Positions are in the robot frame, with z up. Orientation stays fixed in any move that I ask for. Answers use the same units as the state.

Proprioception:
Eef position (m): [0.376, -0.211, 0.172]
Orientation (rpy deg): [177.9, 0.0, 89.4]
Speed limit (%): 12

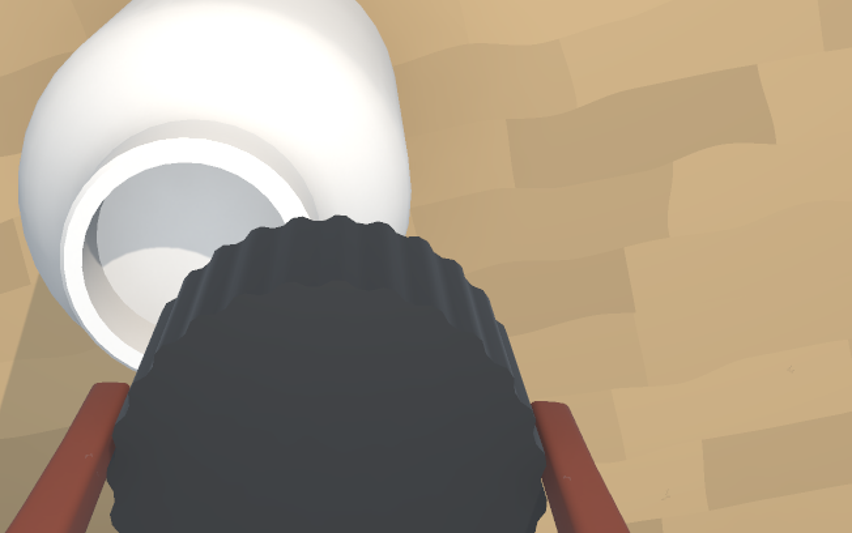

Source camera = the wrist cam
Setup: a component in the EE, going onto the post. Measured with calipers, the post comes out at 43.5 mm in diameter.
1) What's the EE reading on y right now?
-0.211 m
